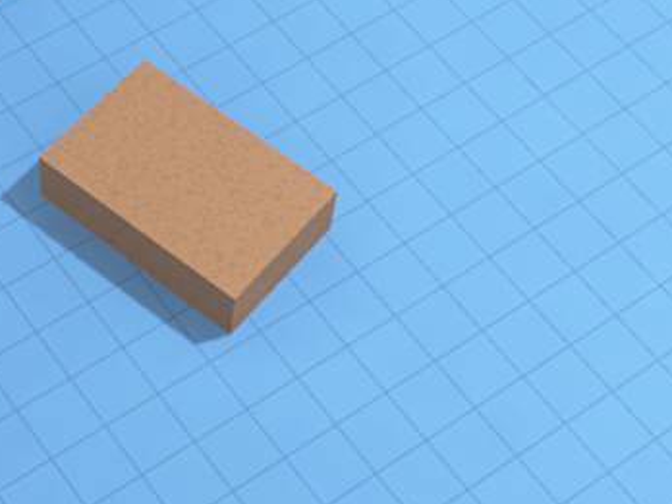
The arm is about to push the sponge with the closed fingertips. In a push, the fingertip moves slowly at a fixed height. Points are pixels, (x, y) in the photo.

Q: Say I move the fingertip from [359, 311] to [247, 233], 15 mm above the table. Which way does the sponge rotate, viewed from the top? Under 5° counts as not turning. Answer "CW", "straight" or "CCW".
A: straight
